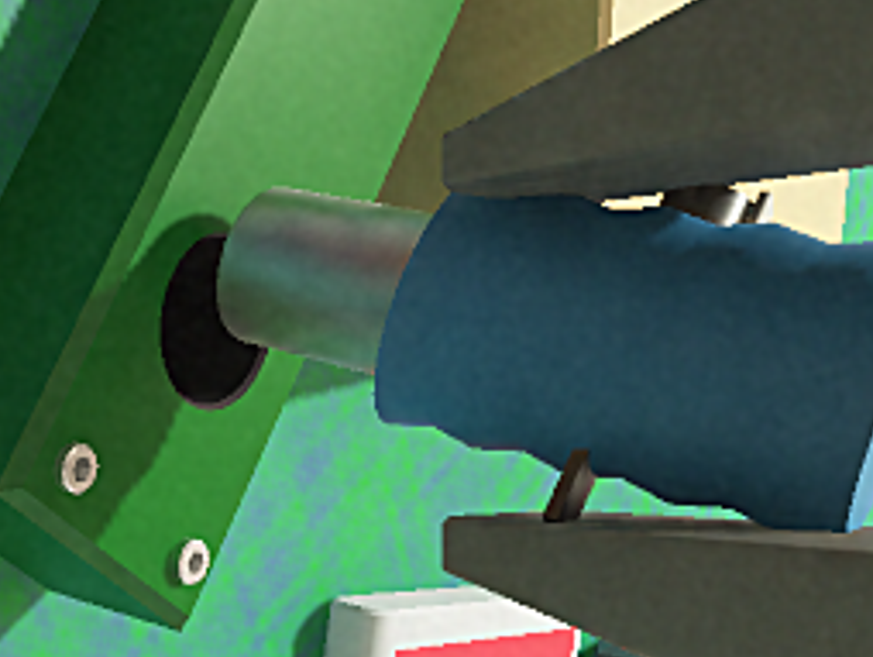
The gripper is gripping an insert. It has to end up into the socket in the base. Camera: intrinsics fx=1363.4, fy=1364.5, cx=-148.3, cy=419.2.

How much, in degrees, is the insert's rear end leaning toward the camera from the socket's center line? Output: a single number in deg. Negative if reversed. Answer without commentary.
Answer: -8
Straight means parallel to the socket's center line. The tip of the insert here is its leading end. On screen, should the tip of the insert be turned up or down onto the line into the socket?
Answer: down
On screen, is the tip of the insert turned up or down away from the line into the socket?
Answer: up
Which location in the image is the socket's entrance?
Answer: (219, 321)
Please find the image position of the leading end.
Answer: (257, 263)
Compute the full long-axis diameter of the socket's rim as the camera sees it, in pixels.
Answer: 168 px
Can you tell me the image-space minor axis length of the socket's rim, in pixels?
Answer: 105 px
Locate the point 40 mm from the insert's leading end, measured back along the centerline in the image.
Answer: (768, 373)
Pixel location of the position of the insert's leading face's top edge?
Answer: (274, 189)
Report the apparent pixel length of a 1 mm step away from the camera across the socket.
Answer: 6.8
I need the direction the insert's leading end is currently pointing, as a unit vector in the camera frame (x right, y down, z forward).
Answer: [-0.70, -0.27, 0.66]
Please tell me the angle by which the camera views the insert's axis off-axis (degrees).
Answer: 62°
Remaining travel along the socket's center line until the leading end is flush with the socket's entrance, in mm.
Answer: 4 mm
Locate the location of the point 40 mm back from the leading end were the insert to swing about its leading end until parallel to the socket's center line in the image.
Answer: (761, 286)
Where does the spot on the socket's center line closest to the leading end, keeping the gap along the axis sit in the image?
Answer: (251, 324)
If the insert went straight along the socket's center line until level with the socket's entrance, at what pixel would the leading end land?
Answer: (224, 262)
